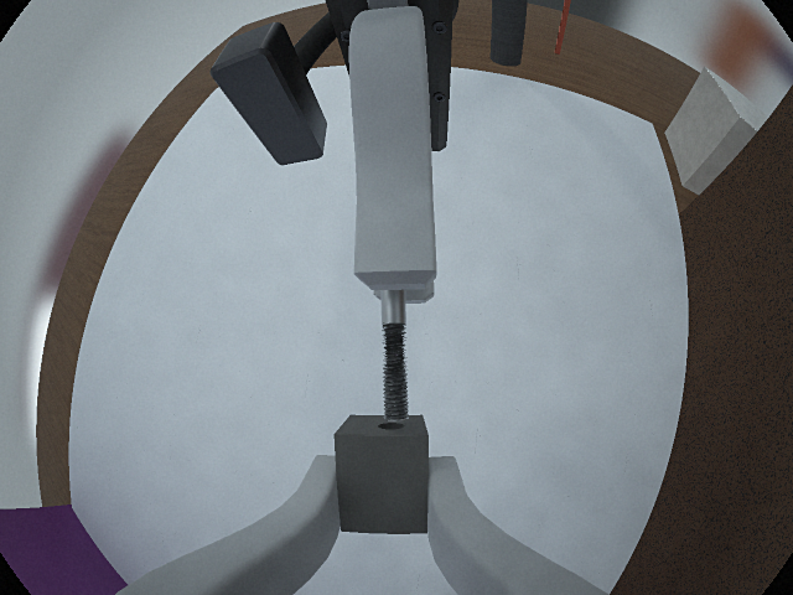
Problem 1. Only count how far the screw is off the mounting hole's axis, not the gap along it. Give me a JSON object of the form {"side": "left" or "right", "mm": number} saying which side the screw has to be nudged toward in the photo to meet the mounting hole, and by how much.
{"side": "left", "mm": 1}
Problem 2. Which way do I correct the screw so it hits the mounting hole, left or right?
left
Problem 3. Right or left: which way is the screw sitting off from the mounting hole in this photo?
right
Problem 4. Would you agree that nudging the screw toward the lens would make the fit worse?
Yes
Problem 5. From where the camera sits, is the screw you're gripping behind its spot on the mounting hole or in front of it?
In front
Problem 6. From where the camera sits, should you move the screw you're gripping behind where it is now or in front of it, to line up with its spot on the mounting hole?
Behind
